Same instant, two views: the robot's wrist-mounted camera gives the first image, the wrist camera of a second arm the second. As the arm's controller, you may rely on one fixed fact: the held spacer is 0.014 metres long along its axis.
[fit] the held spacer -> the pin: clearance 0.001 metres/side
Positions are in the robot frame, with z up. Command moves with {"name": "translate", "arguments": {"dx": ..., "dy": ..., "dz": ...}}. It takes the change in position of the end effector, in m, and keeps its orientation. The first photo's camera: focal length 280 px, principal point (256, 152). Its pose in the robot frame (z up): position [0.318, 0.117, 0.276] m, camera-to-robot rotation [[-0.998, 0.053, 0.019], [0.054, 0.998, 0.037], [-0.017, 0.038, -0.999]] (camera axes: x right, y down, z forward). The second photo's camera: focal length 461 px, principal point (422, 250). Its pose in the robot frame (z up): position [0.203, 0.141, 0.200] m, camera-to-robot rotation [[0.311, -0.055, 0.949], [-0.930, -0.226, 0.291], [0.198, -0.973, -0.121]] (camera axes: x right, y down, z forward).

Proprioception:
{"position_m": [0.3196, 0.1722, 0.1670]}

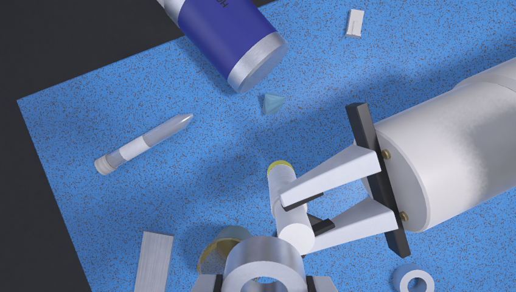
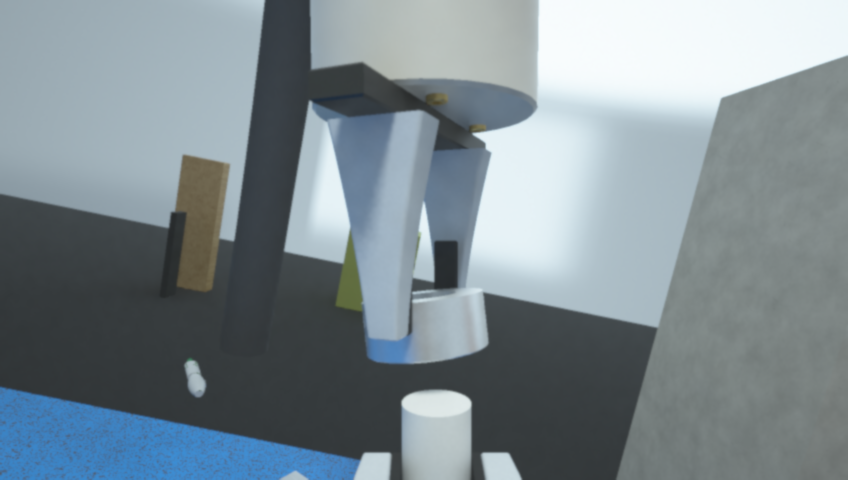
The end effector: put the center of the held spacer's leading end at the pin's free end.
{"name": "translate", "arguments": {"dx": -0.0148, "dy": -0.0084, "dz": -0.0069}}
